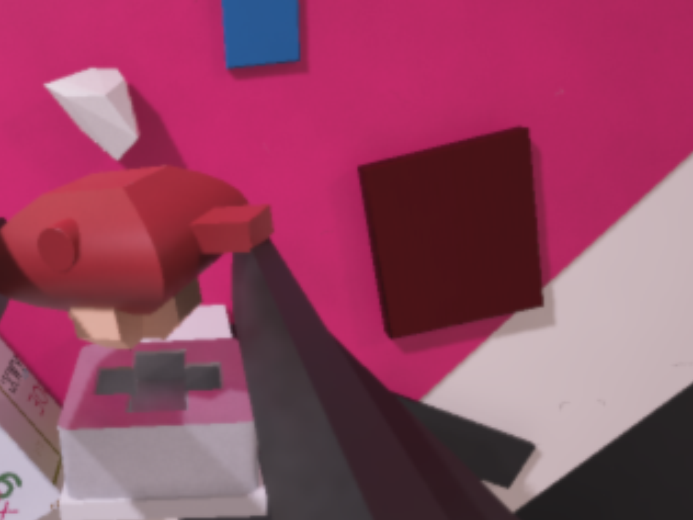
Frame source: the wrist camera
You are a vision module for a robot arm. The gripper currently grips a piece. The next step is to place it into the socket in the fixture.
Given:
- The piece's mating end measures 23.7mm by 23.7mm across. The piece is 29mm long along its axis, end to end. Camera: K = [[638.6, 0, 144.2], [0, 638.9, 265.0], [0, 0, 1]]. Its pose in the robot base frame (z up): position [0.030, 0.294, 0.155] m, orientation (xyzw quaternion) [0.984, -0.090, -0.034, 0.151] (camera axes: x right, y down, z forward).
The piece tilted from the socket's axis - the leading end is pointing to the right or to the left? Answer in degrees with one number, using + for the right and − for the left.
7
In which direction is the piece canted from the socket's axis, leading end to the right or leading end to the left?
Right
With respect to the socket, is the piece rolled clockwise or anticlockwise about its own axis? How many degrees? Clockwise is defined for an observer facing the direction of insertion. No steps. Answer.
28° clockwise
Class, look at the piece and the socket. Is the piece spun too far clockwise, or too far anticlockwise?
clockwise
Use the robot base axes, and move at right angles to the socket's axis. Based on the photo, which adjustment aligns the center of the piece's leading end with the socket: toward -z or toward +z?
-z
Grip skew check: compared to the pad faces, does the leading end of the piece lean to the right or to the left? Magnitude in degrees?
12° right
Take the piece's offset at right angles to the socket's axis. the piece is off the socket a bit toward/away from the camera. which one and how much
toward, 10 mm
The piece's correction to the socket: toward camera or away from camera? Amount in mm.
Away from camera, 10 mm.
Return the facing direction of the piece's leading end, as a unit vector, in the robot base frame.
[0.01, -1.00, 0.00]
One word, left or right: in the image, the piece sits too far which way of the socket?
left
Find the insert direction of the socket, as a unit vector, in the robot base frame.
[-0.12, -0.99, 0.00]
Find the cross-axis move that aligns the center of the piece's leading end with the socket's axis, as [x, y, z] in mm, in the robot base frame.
[2.4, -0.3, -10.3]
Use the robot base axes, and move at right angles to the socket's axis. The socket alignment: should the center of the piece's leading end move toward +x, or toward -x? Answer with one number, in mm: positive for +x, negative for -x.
2
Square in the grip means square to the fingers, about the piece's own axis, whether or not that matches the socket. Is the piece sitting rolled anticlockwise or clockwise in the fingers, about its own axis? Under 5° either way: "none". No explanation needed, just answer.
Clockwise
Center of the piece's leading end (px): [138, 331]
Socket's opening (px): [158, 378]
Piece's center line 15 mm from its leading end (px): [122, 254]
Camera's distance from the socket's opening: 13.5 cm
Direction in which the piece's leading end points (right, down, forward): [0.19, 0.94, 0.29]
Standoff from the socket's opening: 15 mm
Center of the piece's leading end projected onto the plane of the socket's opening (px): [144, 403]
